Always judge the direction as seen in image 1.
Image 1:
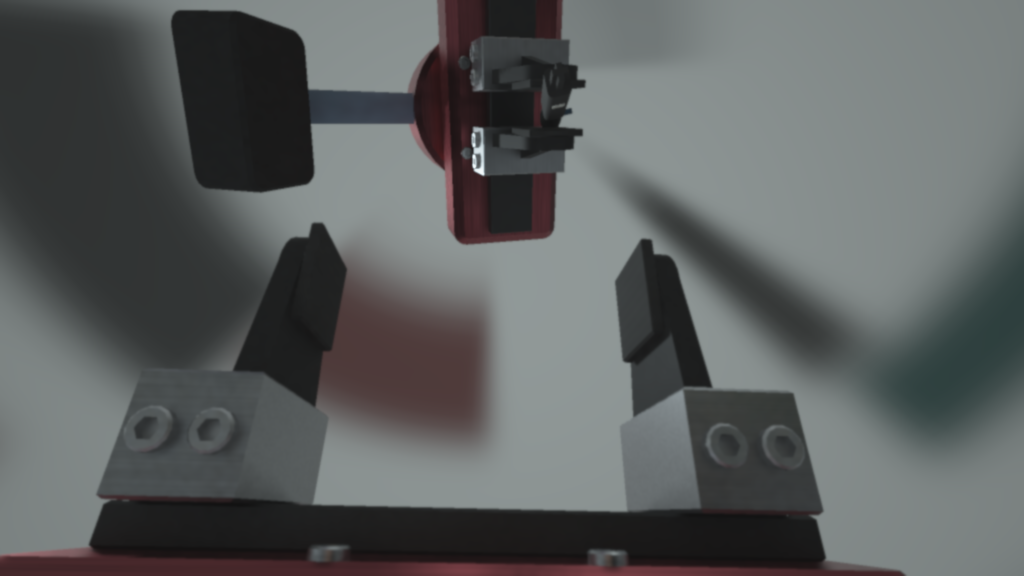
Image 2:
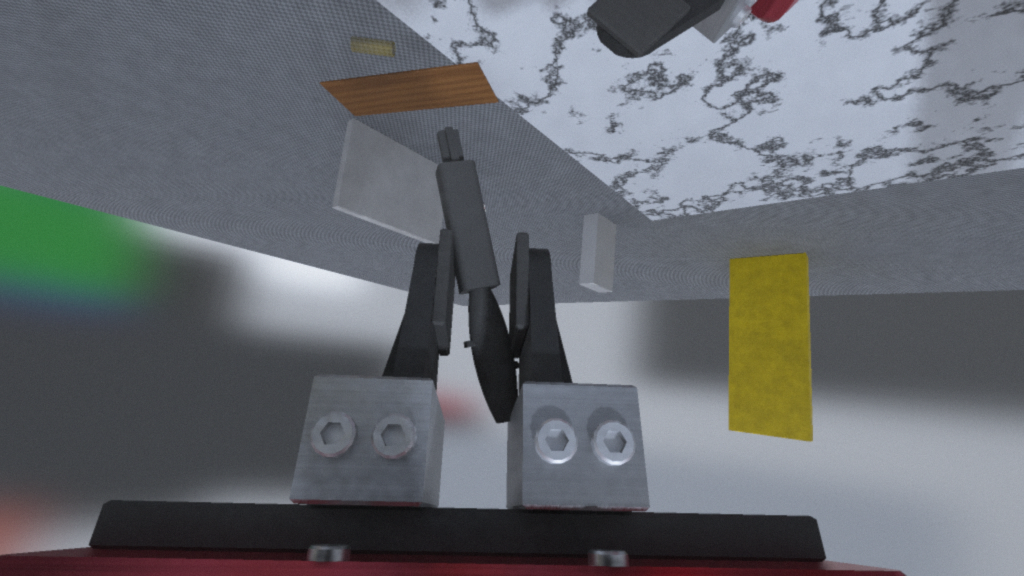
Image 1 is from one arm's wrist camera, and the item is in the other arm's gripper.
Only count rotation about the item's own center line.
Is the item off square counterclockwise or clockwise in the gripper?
counterclockwise
